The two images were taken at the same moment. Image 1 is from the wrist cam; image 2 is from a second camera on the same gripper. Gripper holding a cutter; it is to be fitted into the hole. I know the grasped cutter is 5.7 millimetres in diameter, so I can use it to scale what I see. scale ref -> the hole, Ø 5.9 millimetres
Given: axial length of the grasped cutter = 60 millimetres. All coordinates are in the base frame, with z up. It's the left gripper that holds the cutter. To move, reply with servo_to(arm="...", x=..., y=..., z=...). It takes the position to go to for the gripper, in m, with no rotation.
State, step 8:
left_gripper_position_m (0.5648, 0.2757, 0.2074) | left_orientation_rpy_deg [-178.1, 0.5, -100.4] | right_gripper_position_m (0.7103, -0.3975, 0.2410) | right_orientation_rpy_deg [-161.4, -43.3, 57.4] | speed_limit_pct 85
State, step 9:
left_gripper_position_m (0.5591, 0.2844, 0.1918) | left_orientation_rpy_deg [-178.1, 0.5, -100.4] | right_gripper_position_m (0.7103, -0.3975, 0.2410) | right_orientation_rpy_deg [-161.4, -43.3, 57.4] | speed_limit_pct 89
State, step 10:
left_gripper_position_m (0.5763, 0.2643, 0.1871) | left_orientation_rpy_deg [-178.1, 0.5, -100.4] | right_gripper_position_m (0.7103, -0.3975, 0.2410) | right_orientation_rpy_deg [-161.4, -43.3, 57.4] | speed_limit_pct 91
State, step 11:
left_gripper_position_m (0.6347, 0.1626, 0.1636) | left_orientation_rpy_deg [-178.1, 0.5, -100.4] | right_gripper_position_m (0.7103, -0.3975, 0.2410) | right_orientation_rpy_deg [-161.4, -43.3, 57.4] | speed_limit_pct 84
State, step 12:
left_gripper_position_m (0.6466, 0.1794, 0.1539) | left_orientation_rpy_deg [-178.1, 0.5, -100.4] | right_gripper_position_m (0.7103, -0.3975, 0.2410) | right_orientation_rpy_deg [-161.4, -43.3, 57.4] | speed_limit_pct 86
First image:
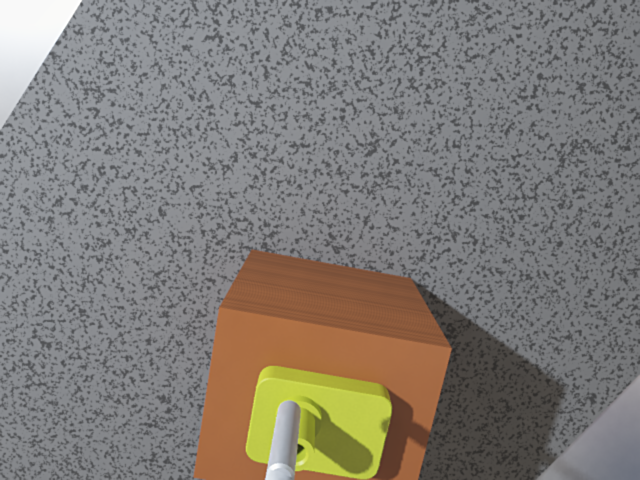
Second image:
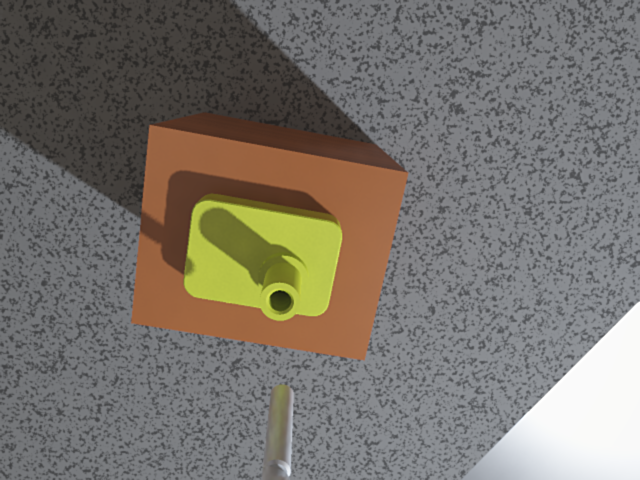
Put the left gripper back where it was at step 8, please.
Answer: servo_to(arm="left", x=0.5648, y=0.2757, z=0.2074)

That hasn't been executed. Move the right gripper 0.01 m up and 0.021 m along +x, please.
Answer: servo_to(arm="right", x=0.7313, y=-0.3975, z=0.2510)
